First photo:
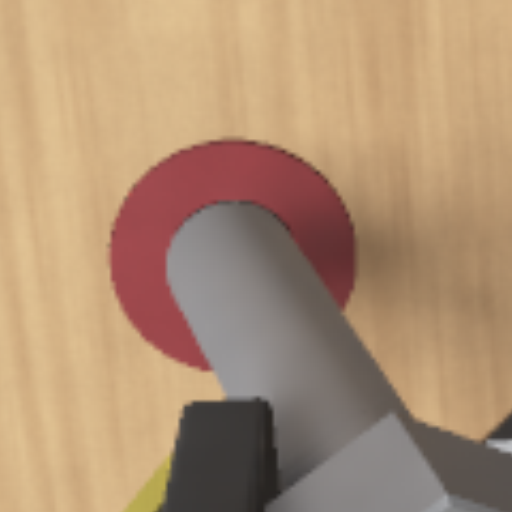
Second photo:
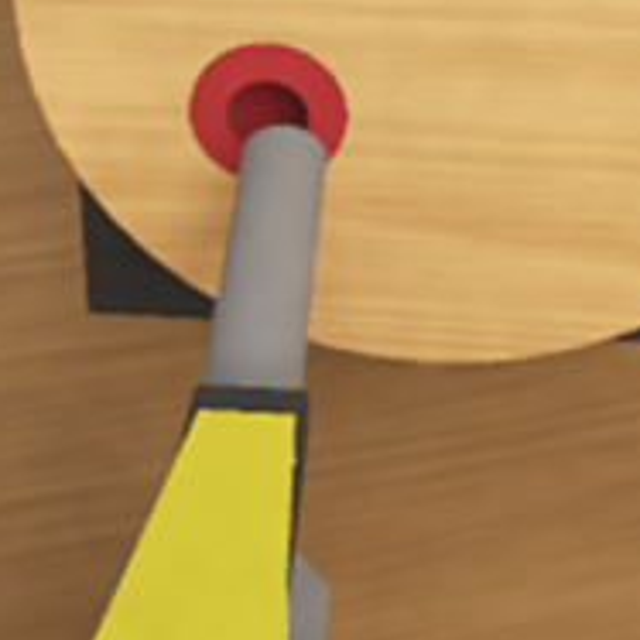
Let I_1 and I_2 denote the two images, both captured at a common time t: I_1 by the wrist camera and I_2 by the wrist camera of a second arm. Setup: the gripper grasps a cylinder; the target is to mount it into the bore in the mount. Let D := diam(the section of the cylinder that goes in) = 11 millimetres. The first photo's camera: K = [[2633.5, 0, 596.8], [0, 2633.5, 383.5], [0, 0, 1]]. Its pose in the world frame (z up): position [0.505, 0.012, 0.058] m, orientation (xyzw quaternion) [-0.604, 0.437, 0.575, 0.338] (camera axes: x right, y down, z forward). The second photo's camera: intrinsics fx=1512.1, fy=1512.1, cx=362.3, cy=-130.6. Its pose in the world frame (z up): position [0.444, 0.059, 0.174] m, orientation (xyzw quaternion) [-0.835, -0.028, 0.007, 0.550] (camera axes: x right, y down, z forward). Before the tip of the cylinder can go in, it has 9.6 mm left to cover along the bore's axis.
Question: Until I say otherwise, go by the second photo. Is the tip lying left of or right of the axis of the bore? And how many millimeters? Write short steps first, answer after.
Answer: Tip at x=285, y=157, bore at x=267, y=116
Gap along the axis ≈ 9.6 mm
Pushed straight in, it lands at x=292, y=117
Its miss has a component of 24.3 px right
Scale that way ≈ 7.43 px/mm
Offset = 24.3 / 7.43 = 3.3 mm
So: 3.3 mm right
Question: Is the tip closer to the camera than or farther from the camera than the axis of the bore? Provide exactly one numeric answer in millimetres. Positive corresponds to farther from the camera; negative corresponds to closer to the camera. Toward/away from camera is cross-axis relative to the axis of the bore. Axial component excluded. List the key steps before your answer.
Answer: The second photo: tip at x=285, y=157, bore at x=267, y=116
The first photo: tip at x=231, y=263, bore at x=234, y=260
Let g be the gap along the axis, d the offset away from the second photo's camera, and s the offset to the right in the second photo
s ≈ 3.3 mm
In the second photo it looks 4.7 mm out along the axis: 0.55 g + 0.84 d - 0.01 s = 4.7
In the first photo it looks -0.3 mm across the axis (right is positive): 0.99 d + 0.11 s = -0.3
Solving: g = 9.6 mm, d = -0.7 mm
So: -0.7
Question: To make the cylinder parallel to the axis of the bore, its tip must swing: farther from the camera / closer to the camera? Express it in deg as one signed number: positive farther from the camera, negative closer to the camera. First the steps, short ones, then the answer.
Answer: Tip at x=285, y=157
30 mm back along its center line: x=257, y=348
If it were straight, that would be at x=257, y=312
The difference has a component of 38.7 px farther from the camera
At about 7.13 px/mm, that's 38.7 / 7.13 = 5.4 mm
Its rear end leans asin(5.4 / 30) = 10° that way, so its tip points closer to the camera
So: 10
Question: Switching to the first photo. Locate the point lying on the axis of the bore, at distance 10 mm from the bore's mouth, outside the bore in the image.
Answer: x=235, y=302
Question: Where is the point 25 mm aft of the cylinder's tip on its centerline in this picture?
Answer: x=295, y=372
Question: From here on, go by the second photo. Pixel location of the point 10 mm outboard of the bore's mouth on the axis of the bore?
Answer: x=258, y=159
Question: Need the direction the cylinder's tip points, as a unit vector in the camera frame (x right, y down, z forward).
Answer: [0.06, -0.55, 0.83]
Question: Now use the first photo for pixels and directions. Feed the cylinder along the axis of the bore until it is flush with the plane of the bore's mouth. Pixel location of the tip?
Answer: x=229, y=225
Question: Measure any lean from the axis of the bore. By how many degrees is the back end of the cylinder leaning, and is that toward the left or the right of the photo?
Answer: 11°, toward the right.
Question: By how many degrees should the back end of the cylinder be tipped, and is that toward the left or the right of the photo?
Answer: 11°, toward the left.
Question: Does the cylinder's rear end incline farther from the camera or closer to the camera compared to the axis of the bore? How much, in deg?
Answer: 0°
